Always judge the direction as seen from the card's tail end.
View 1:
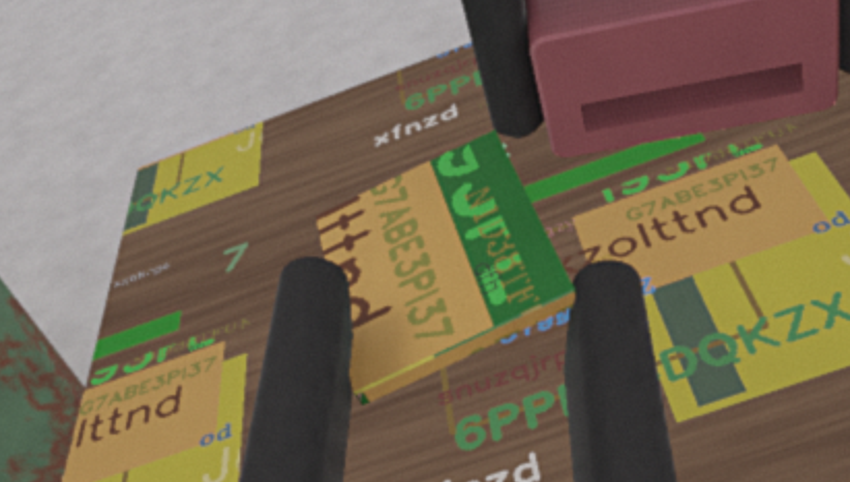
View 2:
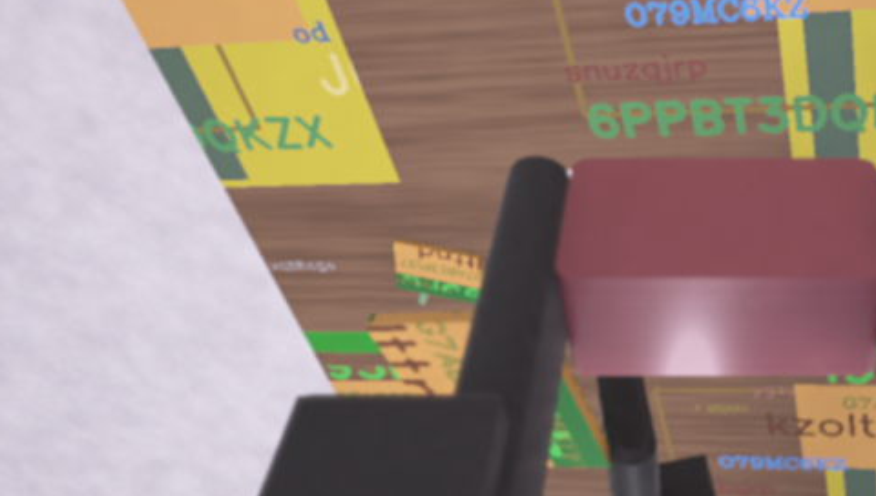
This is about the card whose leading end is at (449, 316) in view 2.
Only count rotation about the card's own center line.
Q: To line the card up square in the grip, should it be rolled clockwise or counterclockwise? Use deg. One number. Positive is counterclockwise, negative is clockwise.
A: -23.0
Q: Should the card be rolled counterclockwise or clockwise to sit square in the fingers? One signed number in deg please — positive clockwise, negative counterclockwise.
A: 23.0
